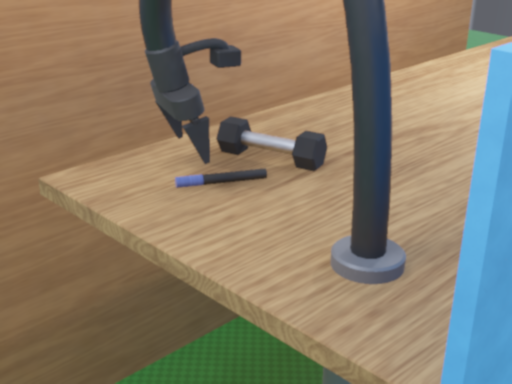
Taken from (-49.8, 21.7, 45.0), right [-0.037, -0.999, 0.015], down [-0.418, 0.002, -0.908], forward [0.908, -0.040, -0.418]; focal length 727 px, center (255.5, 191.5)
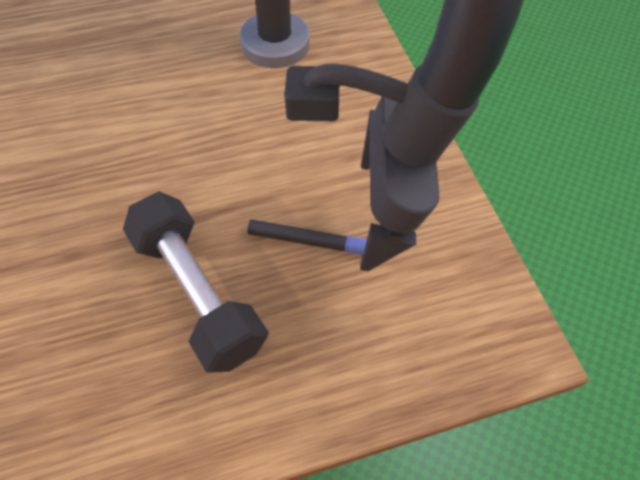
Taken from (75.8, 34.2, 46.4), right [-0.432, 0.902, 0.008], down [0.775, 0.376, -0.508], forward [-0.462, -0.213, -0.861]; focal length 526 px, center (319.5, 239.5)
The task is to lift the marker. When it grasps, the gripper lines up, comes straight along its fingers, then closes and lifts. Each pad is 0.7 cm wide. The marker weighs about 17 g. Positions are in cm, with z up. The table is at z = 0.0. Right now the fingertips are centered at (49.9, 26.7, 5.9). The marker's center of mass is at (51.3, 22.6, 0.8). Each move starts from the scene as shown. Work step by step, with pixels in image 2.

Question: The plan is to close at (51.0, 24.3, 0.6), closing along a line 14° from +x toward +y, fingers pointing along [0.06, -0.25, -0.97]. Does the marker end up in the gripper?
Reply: Open fingertips: (323, 290) and (342, 201)
Their height above the table: 0.6 cm
Way in: clear.
The fingers overlap it by 1.1 cm from their tips.
Width at the pads: 1.5 cm
Once gripped, the pads press on it head-on.
Weight: about 17 g
Center of mass: (317, 238)
The pads can hold that.
Answer: Yes.

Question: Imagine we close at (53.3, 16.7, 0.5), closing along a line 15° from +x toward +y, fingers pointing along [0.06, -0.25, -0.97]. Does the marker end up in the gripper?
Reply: Open fingertips: (243, 279) and (269, 192)
Their height above the table: 0.5 cm
Way in: clear.
The fingers overlap it by 1.3 cm from their tips.
Width at the pads: 1.5 cm
Once gripped, the pads press on it head-on.
Weight: about 17 g
Center of mass: (317, 238)
The pads can hold that.
Answer: Yes

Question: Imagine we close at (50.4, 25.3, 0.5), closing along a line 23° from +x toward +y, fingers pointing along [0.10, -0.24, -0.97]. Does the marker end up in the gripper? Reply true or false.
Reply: Open fingertips: (344, 291) and (346, 200)
Their height above the table: 0.5 cm
Way in: clear.
The fingers overlap it by 1.2 cm from their tips.
Width at the pads: 1.6 cm
Once gripped, the pads press on it about 5° from head-on.
Weight: about 17 g
Center of mass: (317, 238)
The pads can hold that.
Answer: true

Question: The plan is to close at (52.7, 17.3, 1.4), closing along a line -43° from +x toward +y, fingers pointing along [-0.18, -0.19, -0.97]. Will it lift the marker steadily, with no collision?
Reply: Open fingertips: (213, 242) and (313, 211)
Their height above the table: 1.4 cm
Way in: clear.
The fingers overlap it by 0.3 cm from their tips.
They meet a corner or a slope.
That's too steep for friction to hold.
Answer: No

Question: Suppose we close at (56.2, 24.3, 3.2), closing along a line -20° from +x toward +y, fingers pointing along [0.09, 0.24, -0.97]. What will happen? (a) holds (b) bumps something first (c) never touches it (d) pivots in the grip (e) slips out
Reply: Open fingertips: (268, 310) and (351, 239)
Their height above the table: 3.2 cm
Way in: clear.
Between the pads: nothing. They close 5.8 cm to the side of it.
Answer: c

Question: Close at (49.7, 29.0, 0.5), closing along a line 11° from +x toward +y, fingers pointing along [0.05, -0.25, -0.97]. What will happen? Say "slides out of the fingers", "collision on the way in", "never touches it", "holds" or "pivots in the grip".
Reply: Open fingertips: (371, 298) and (391, 209)
Their height above the table: 0.5 cm
Way in: clear.
The fingers overlap it by 1.1 cm from their tips.
Width at the pads: 1.6 cm
Once gripped, the pads press on it head-on.
Weight: about 17 g
Center of mass: (317, 238)
The pads can hold that.
Answer: holds

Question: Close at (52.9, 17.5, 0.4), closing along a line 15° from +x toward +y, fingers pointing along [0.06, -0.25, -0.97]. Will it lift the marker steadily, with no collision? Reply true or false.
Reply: Open fingertips: (252, 279) and (277, 192)
Their height above the table: 0.4 cm
Way in: clear.
The fingers overlap it by 1.4 cm from their tips.
Width at the pads: 1.5 cm
Once gripped, the pads press on it head-on.
Weight: about 17 g
Center of mass: (317, 238)
The pads can hold that.
Answer: true
